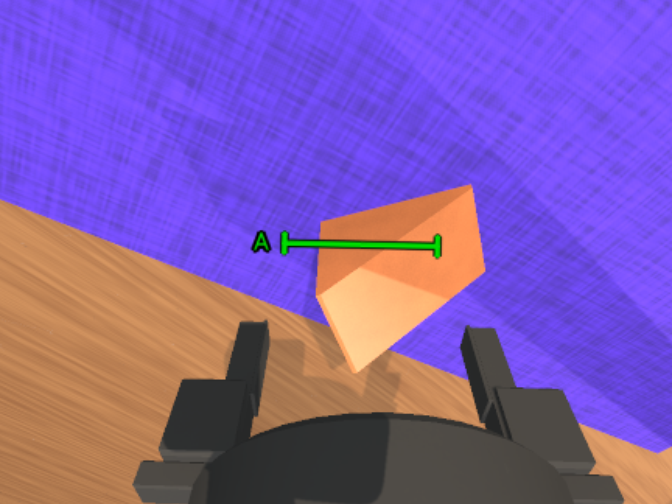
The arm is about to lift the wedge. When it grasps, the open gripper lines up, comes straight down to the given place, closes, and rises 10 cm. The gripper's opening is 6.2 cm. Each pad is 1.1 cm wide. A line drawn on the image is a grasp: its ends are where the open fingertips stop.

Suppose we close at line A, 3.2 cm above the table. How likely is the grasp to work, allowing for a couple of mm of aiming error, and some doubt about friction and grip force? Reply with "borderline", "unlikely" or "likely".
unlikely
